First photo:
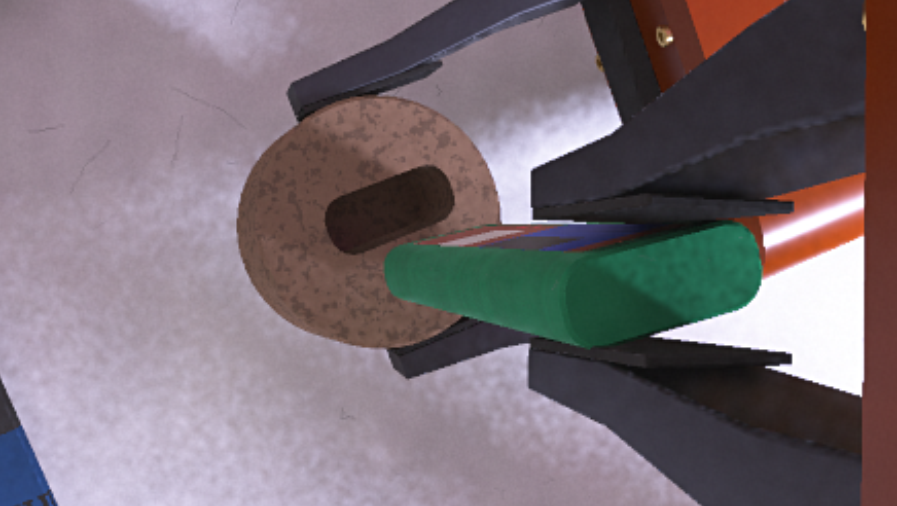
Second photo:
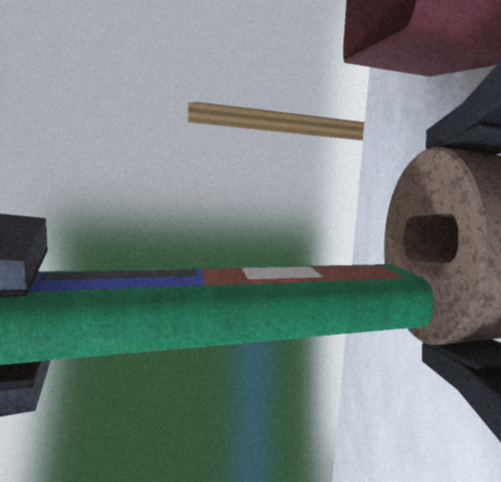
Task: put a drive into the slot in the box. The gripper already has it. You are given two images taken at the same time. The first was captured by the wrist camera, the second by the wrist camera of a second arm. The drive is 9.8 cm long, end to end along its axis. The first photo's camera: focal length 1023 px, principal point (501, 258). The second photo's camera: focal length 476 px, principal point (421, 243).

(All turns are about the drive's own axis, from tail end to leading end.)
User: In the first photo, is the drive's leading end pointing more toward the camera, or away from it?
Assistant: away

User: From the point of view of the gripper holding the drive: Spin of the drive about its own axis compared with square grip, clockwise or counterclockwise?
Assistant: counterclockwise

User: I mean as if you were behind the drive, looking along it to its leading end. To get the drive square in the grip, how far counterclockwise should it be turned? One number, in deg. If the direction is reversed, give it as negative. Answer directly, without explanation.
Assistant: -15
